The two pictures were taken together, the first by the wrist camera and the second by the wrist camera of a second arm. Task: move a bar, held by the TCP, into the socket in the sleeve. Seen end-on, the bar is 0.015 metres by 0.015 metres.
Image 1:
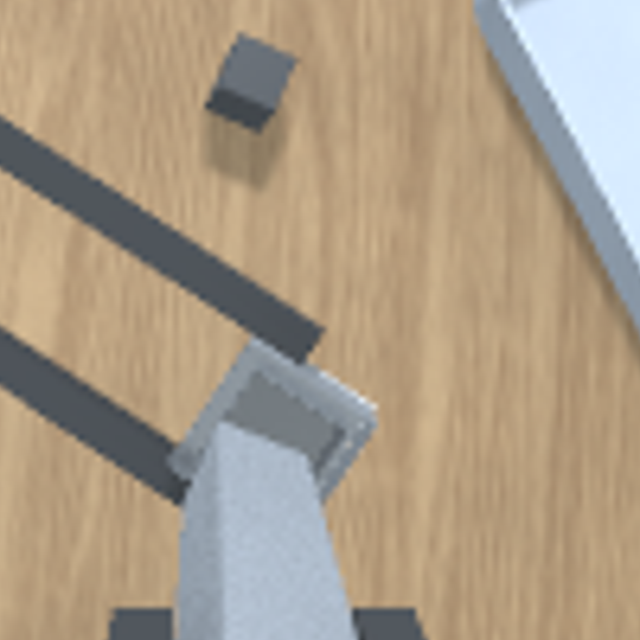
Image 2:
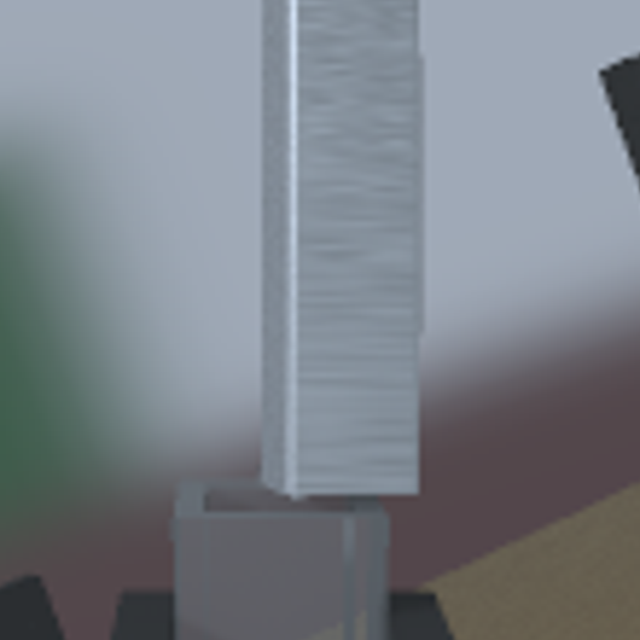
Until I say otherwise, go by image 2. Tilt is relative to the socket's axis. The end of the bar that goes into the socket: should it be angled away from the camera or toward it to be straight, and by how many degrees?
Away from the camera, 5°

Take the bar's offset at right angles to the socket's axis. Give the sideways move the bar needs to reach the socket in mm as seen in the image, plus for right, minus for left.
-6.7 mm

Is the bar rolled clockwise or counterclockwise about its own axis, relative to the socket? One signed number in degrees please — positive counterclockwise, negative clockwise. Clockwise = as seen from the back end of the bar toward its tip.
11
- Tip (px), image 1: (245, 484)
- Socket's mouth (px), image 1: (271, 446)
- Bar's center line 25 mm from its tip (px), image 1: (249, 524)
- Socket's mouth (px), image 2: (277, 498)
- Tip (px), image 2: (337, 488)
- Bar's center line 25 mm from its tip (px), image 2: (338, 267)
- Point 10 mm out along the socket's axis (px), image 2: (278, 410)
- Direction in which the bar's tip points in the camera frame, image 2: [0.00, 0.99, 0.12]
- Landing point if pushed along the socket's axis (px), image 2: (337, 498)
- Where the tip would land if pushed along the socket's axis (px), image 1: (245, 482)

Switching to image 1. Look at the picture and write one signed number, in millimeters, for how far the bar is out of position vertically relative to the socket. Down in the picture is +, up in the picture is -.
+5.5 mm

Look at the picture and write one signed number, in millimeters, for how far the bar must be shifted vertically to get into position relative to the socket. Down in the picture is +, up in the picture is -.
-5.5 mm
